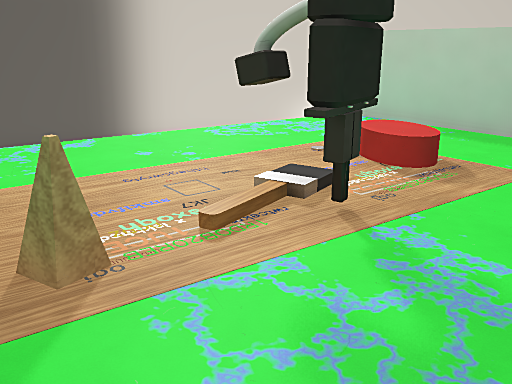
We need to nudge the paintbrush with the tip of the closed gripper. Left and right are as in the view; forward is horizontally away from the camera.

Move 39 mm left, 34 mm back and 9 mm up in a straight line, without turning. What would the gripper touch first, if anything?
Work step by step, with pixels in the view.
Path of the gripper's tip: (339, 200) to (296, 201)
Height above the table: 6 mm to 15 mm
Nothing is in the way.
Answer: Nothing
